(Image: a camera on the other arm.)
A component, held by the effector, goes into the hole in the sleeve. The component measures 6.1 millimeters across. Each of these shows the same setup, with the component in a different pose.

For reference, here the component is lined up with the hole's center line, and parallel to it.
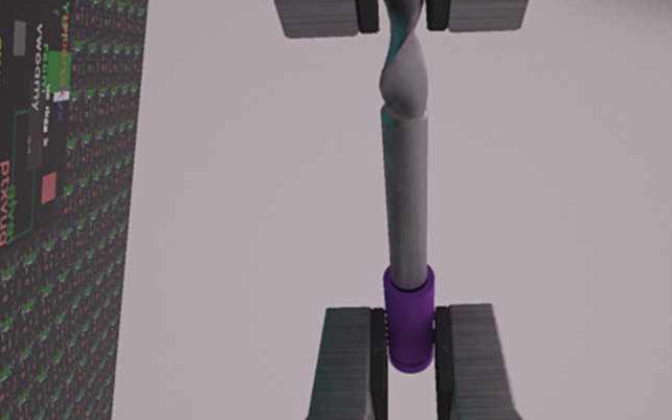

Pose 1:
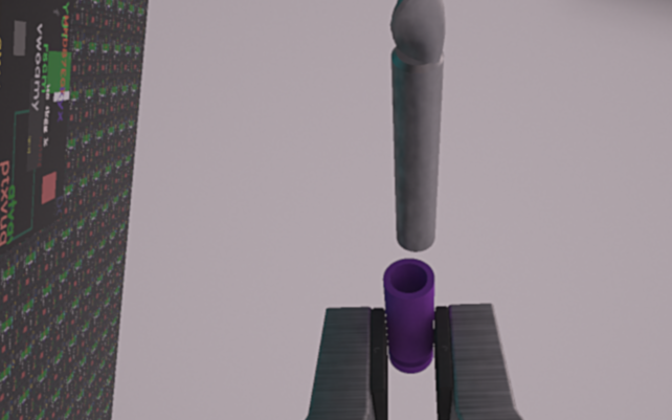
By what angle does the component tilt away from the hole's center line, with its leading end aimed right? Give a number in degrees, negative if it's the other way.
-0.8
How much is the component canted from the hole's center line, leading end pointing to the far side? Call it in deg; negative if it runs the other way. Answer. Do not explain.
3.5
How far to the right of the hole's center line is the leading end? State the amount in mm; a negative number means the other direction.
1.2
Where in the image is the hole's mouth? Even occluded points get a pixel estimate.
[408, 278]
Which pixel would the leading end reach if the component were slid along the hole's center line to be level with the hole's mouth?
[416, 278]
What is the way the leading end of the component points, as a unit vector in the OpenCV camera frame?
[-0.01, 0.55, 0.84]
